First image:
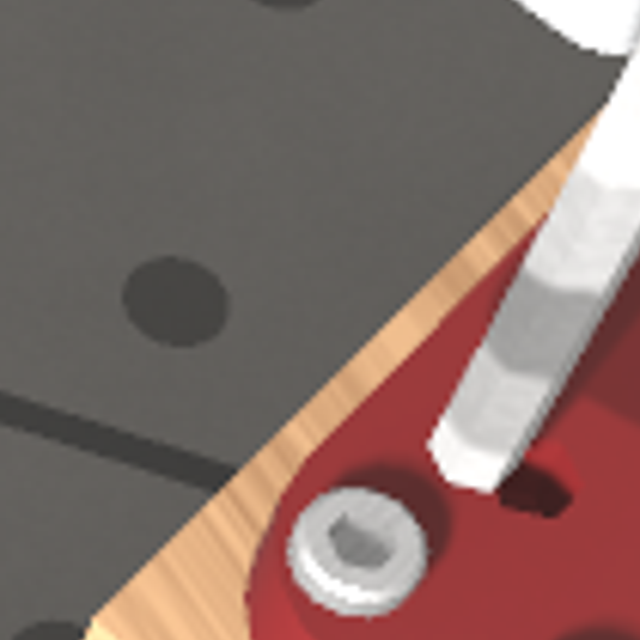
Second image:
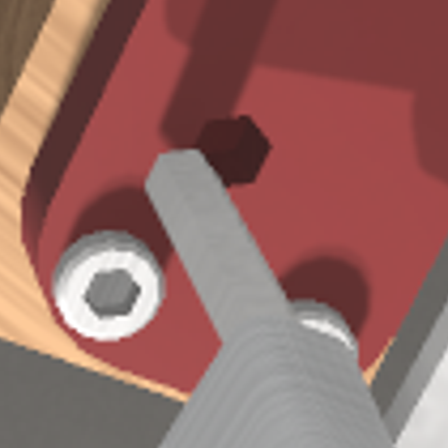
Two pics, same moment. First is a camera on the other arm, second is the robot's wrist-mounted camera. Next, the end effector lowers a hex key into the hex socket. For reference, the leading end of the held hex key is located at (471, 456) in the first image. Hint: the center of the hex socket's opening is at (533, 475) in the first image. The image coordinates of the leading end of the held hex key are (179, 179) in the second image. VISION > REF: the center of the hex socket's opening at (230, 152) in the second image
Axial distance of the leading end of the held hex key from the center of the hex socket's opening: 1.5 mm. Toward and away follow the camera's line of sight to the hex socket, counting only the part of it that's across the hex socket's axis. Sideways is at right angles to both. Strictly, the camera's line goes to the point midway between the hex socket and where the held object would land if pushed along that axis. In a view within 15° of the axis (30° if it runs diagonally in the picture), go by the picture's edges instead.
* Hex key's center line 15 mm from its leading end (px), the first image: (553, 306)
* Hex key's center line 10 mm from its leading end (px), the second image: (215, 245)
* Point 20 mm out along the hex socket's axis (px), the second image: (308, 287)
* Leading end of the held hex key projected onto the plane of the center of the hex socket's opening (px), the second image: (175, 170)
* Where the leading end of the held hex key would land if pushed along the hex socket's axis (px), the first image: (464, 470)
